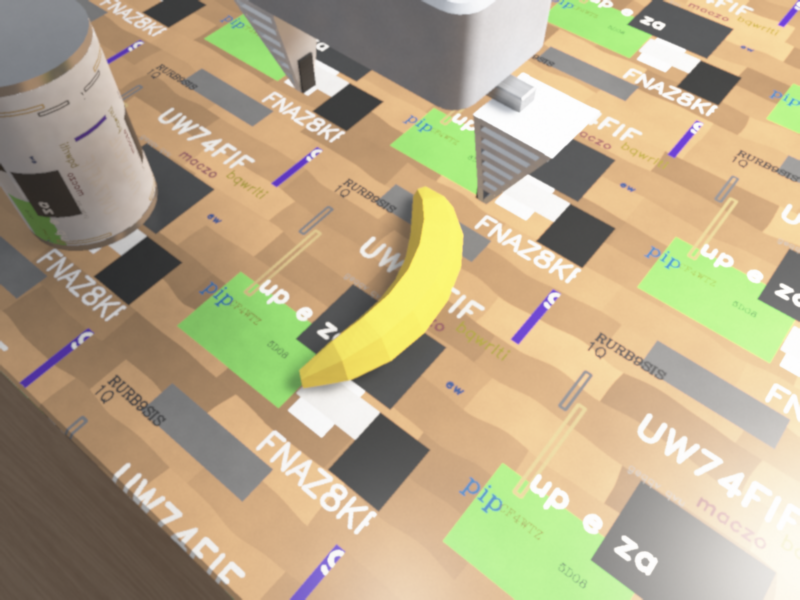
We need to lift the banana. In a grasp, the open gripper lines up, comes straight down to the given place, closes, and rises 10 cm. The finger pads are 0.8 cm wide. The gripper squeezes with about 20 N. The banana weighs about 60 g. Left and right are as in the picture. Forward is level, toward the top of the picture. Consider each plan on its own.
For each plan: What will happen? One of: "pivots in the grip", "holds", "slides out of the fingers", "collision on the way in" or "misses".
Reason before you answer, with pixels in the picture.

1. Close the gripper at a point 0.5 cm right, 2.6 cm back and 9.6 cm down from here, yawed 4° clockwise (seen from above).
Open fingertips: (339, 266) and (471, 377)
Their height above the table: 0.9 cm
Way in: clear.
The fingers overlap it by 1.7 cm from their tips.
Width at the pads: 3.0 cm
Once gripped, the pads press on it about 5° from head-on.
Weight: about 60 g
Center of mass: (408, 285), 1.9 cm horizontally from the middle of where it's gripped
The pads can hold that.
Answer: holds

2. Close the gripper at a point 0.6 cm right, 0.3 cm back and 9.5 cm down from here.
Open fingertips: (338, 235) and (474, 330)
Their height above the table: 0.9 cm
Way in: clear.
The fingers overlap it by 1.6 cm from their tips.
Width at the pads: 3.1 cm
Once gripped, the pads press on it about 15° from head-on.
Weight: about 60 g
Center of mass: (408, 285), 0.7 cm horizontally from the middle of where it's gripped
The pads can hold that.
Answer: holds

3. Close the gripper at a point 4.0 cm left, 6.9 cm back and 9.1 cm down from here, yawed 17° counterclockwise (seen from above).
Open fingertips: (218, 356) and (397, 428)
Their height above the table: 1.4 cm
Way in: clear.
Between the pads: nothing. They close 0.8 cm to the side of it.
Answer: misses
